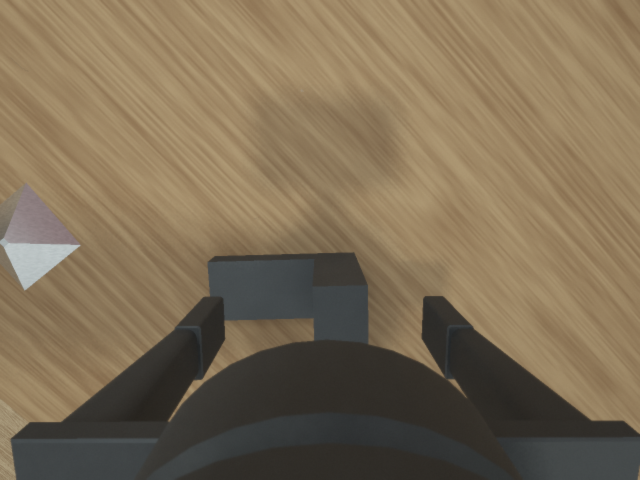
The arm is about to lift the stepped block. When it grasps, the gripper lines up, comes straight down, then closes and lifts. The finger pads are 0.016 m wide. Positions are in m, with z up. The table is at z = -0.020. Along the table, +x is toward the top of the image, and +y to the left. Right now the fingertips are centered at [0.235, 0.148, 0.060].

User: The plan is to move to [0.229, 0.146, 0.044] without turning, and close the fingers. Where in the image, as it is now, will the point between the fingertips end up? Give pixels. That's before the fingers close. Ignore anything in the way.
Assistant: [328, 317]

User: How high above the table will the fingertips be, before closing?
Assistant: 0.064 m

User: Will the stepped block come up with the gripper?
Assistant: Yes

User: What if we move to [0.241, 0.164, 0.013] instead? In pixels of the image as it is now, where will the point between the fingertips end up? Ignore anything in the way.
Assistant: [291, 274]

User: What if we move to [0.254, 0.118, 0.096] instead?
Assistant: [424, 298]

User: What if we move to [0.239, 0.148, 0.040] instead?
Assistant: [323, 293]
